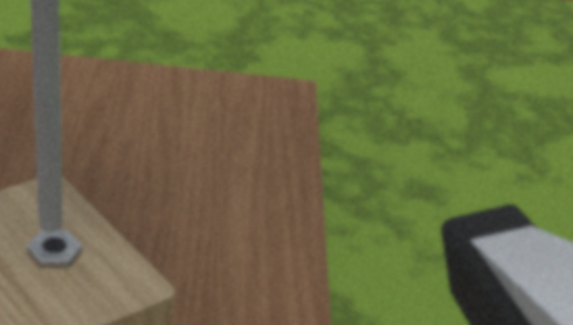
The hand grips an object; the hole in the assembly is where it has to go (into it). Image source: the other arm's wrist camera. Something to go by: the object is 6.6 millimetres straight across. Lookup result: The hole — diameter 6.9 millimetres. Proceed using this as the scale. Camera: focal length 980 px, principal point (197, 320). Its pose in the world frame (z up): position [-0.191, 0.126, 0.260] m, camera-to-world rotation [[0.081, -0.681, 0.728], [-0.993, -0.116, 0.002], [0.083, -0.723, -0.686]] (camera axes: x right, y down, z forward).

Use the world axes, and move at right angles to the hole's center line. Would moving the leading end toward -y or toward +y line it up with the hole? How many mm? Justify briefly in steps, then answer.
Move to the right ≈ 1.0 mm, along [0.20, -0.98, 0.00]
Move away from the viewer ≈ -1.8 mm, along [0.98, 0.20, 0.00]
y: 1.0 × -0.98 + -1.8 × 0.2 = -1.3 mm
=> -y, 1.3 mm

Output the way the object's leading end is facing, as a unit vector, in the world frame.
[0.00, 0.00, -1.00]

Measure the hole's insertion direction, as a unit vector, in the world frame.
[0.00, 0.00, -1.00]

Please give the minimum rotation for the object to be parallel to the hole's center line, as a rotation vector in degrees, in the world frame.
[0, 0, 0]

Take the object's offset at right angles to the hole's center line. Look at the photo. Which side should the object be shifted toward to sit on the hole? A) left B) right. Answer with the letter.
B

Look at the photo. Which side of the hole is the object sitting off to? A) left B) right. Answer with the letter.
A

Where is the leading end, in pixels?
(50, 224)

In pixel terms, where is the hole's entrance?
(54, 244)

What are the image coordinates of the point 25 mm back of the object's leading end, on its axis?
(48, 147)

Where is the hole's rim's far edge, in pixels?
(54, 236)

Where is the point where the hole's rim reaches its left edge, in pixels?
(42, 244)

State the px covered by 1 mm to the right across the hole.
3.7

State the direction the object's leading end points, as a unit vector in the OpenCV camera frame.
[-0.08, 0.72, 0.69]

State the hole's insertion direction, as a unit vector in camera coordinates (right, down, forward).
[-0.08, 0.72, 0.69]

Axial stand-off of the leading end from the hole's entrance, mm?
5.6 mm

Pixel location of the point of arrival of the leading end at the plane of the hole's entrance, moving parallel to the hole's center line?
(50, 240)

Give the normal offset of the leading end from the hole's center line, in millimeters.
2.1 mm

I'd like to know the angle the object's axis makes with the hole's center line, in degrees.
0 degrees
